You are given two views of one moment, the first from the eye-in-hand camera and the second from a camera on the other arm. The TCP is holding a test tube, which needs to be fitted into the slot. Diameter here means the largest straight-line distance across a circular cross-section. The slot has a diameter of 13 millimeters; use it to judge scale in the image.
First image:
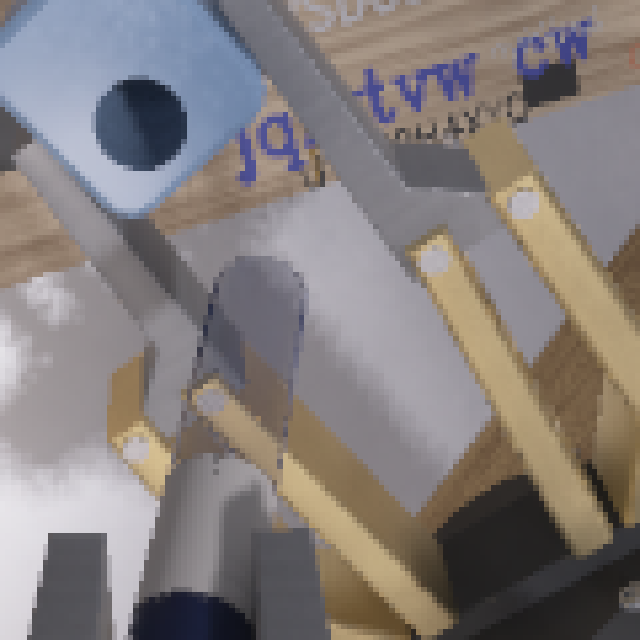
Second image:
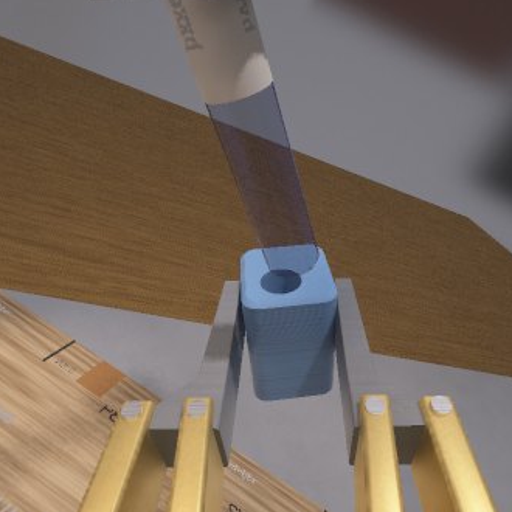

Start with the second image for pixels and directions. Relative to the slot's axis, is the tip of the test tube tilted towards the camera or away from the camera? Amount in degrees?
4° away
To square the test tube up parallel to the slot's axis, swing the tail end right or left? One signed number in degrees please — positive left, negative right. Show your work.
Tip at [294, 261]
50 mm back along its center line: [215, 19]
If it were straight, that would be at [285, 5]
The difference has a component of 69.8 px left
At about 6.32 px/mm, that's 69.8 / 6.32 = 11.0 mm
Its tail end leans asin(11.0 / 50) = 13° that way, so its tip points right
Answer: -13
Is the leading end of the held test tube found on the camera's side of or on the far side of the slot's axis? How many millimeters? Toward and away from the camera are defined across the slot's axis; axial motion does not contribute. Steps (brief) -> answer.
The second image: tip at [294, 261], slot at [280, 281]
The first image: tip at [261, 291], slot at [140, 125]
Let g be the gap along the axis, d the offset away from the second image's camera, and s the offset to the right in the second image
s ≈ 3.8 mm
In the second image it looks 4.3 mm out along the axis: 0.8 g + 0.6 d - 0.01 s = 4.3
In the first image it looks 17.2 mm out along the axis: 0.29 g - 0.61 d - 0.74 s = 17.2
Solving: g = 22.1 mm, d = -22.3 mm
Answer: 22.3 mm to the camera's side
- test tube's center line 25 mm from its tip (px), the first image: [236, 413]
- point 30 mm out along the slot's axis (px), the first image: [126, 199]
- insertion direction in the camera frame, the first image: [0.02, -0.52, 0.85]
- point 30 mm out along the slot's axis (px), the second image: [275, 191]
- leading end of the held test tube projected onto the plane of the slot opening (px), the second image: [296, 330]
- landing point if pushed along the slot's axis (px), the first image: [258, 229]
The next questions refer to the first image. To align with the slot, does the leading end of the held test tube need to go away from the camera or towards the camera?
towards
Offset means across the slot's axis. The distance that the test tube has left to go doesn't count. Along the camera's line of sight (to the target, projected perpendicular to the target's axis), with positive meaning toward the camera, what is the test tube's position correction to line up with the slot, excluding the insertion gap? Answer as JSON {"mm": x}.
{"mm": 14.1}
